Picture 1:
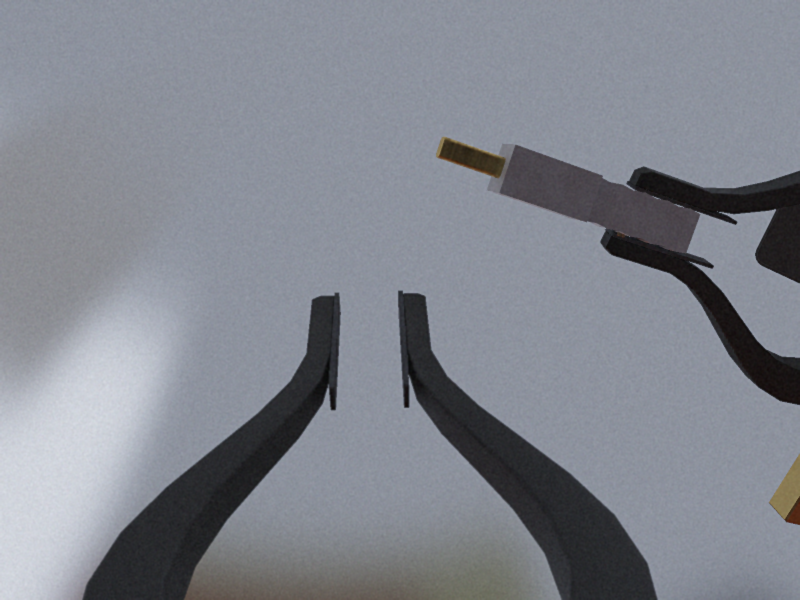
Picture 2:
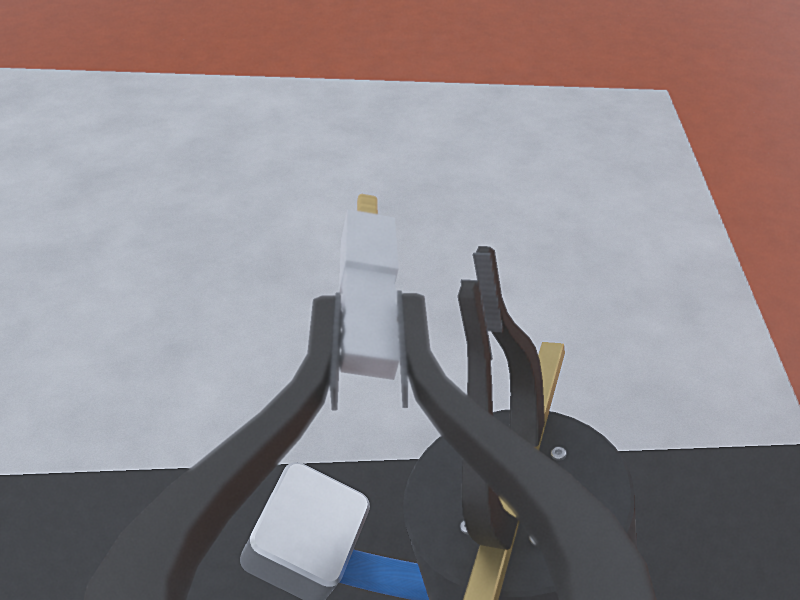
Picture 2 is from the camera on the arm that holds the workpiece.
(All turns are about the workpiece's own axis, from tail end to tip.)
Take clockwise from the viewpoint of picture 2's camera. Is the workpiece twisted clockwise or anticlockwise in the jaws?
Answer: Clockwise

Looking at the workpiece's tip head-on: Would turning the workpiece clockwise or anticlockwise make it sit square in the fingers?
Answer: Clockwise
